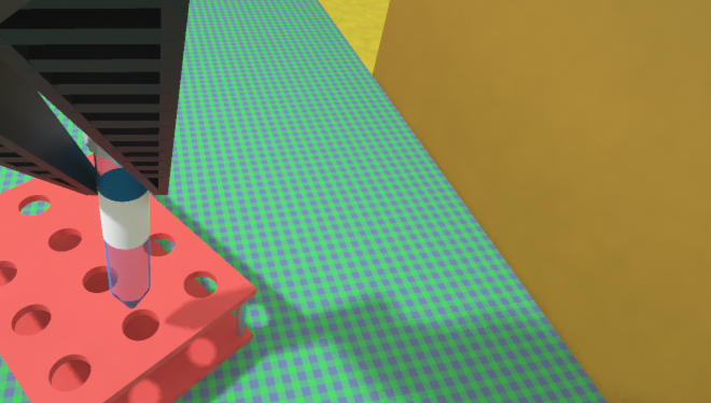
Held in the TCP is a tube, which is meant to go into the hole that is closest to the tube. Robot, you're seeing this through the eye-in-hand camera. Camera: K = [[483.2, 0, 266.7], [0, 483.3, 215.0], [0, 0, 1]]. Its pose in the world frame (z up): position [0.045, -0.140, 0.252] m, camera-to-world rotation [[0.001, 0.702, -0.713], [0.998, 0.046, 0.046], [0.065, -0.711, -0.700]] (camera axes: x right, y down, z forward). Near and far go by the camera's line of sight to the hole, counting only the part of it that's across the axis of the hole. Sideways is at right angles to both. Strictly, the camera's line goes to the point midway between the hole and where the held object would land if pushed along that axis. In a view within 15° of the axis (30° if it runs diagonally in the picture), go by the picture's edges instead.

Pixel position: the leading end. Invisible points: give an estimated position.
(131, 304)

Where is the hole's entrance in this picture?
(140, 324)

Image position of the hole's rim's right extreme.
(159, 319)

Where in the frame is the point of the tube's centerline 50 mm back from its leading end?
(126, 229)

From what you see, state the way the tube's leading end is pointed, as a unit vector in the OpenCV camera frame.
[-0.16, 0.69, 0.71]

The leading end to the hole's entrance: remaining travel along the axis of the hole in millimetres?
20.9 mm

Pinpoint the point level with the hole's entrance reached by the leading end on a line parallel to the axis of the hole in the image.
(137, 330)

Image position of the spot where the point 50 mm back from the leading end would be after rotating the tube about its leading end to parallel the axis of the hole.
(114, 226)

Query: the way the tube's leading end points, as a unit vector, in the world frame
[-0.02, -0.09, -1.00]

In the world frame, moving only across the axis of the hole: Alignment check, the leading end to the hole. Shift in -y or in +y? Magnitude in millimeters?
+y, 0.9 mm

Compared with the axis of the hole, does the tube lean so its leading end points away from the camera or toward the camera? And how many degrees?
Away, 3.1 deg

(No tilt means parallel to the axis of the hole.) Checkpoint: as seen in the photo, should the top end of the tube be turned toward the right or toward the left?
left

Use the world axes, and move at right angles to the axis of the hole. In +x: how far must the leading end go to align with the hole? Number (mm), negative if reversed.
-3.2

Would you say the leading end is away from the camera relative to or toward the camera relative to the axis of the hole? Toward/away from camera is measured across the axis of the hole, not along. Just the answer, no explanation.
Toward

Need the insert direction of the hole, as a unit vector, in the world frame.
[0.00, 0.00, -1.00]

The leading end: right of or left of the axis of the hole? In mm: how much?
Left, 2.0 mm

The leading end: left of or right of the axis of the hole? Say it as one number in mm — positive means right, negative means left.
-2.0
